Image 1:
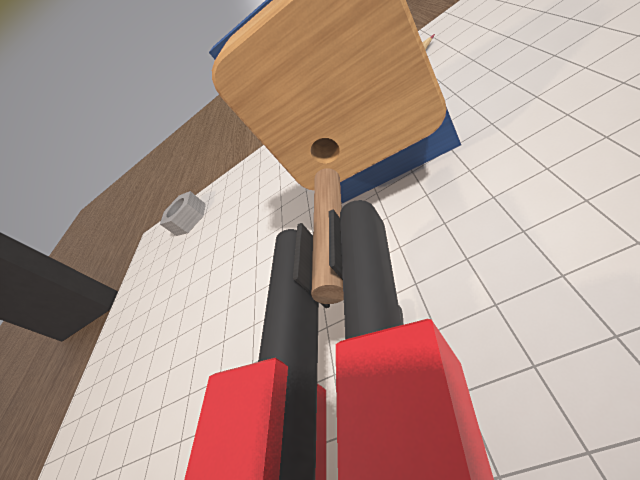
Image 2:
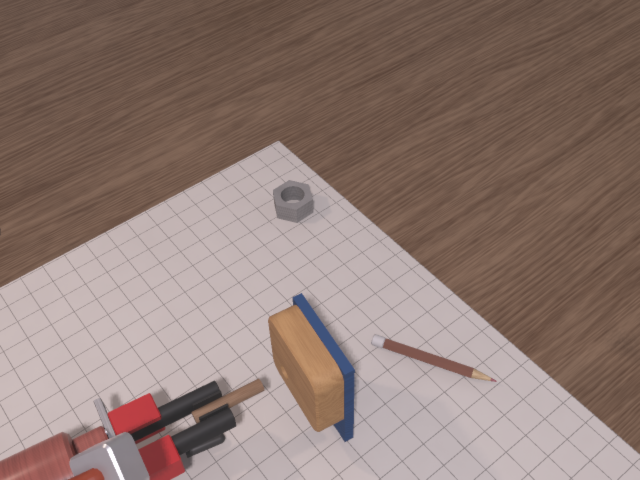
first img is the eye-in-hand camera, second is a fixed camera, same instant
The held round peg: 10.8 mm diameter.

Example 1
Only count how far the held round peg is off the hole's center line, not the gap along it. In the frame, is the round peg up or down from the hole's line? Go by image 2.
It's down from the line in the frame.
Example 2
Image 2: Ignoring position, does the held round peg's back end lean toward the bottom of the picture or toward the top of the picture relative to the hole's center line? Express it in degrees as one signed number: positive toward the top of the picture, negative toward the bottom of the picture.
0
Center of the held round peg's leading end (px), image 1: (327, 178)
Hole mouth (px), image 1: (325, 151)
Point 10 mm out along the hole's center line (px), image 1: (325, 163)
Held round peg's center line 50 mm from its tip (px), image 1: (328, 273)
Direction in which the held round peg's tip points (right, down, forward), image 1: [-0.01, -0.74, 0.68]
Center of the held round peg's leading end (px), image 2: (261, 384)
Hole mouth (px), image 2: (284, 372)
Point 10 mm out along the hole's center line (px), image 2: (273, 377)
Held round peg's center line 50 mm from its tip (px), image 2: (203, 413)
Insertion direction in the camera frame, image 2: [0.87, -0.38, 0.31]
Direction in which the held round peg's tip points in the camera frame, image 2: [0.87, -0.39, 0.30]
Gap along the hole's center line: 20.7 mm
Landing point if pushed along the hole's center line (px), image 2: (284, 373)
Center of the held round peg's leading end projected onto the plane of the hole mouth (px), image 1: (327, 152)
